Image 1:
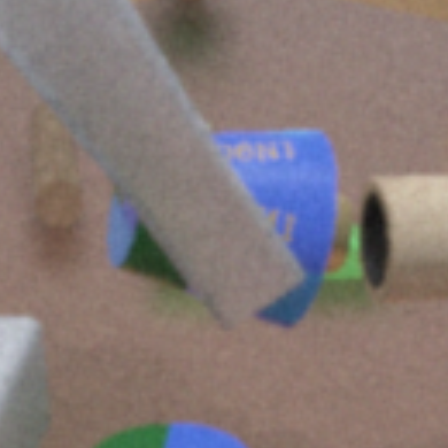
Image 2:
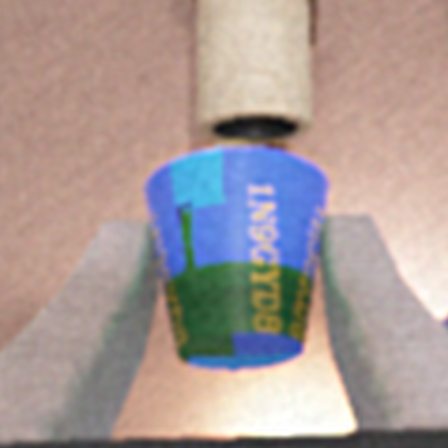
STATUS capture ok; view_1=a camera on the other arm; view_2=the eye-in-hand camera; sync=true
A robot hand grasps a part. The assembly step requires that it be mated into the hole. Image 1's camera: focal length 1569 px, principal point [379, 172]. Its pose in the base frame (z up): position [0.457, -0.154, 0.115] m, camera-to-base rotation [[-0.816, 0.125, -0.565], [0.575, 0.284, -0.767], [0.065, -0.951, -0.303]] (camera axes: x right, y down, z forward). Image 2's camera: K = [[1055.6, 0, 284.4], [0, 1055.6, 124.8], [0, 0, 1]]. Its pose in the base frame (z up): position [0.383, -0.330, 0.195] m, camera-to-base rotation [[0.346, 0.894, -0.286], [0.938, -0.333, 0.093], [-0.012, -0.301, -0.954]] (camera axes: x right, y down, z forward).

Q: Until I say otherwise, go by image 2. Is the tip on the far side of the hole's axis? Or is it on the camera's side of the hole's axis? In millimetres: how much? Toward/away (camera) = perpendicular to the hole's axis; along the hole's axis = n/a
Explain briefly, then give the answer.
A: Image 2: tip at [236, 156], hole at [255, 129]
Image 1: tip at [339, 235], hole at [374, 240]
Let g be the gap along the axis, d the offset away from image 2's camera, and s the offset to the right in image 2
s ≈ -3.1 mm
In image 2 it looks 4.1 mm out along the axis: 0.95 g + 0.3 d = 4.1
In image 1 it looks -0.9 mm across the axis (down is positive): 0.92 d + 0.4 s = -0.9
Solving: g = 4.2 mm, d = 0.4 mm
Answer: 0.4 mm to the far side

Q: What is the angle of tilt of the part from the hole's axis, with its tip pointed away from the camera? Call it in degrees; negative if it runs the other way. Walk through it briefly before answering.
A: If it were straight, the part would be seen about 74° from end-on
It's seen about 62° from end-on
Its back end leans 74 - 62 = 12° towards the camera, so its tip points away from the camera
Answer: 12

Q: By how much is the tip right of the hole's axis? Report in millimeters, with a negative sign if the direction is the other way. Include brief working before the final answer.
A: Tip at [236, 156], hole at [255, 129]
Gap along the axis ≈ 4.2 mm
Pushed straight in, it lands at [235, 130]
Its miss has a component of 20.0 px left
Scale that way ≈ 6.49 px/mm
Offset = 20.0 / 6.49 = 3.1 mm
Answer: -3.1
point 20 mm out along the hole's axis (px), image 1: [233, 246]
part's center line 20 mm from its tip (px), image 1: [203, 213]
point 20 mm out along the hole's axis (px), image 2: [258, 257]
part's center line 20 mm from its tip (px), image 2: [239, 279]
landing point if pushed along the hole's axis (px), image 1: [367, 234]
